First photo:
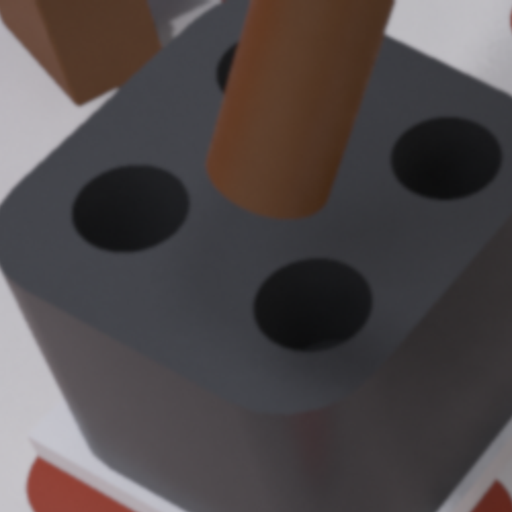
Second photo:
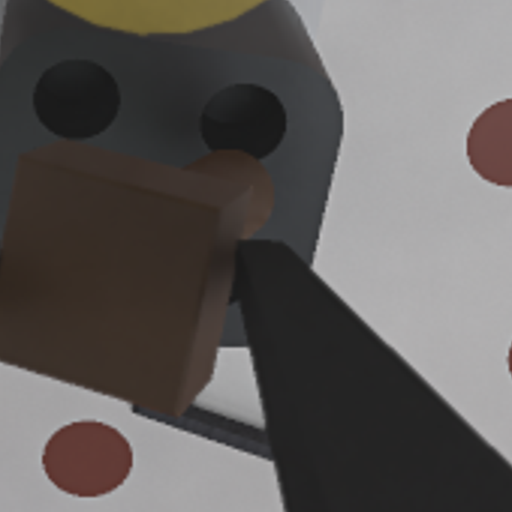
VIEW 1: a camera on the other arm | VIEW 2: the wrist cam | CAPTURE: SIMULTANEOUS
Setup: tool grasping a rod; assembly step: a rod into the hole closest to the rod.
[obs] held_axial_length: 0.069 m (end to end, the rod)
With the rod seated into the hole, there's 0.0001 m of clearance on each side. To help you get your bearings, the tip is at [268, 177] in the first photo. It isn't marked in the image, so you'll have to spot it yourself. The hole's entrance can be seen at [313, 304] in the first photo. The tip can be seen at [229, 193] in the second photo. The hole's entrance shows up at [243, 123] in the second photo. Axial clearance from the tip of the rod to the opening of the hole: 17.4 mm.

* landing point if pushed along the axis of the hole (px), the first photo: [293, 268]
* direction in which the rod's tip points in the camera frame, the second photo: [0.33, -0.04, 0.94]
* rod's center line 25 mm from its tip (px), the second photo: [191, 220]
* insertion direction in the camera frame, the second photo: [0.01, -0.31, 0.95]
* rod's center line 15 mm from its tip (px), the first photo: [299, 77]
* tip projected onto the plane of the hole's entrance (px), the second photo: [219, 150]
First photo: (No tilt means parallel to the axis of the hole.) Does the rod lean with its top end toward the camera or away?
away
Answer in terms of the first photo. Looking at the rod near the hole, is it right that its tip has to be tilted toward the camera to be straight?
No
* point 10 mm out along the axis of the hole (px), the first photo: [300, 254]
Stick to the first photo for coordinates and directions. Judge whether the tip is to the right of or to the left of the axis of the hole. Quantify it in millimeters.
1.2 mm left
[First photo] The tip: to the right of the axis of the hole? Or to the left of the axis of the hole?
left
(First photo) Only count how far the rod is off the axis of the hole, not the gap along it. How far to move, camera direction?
6.3 mm toward the camera.
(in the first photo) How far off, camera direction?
6.3 mm too far from the camera.
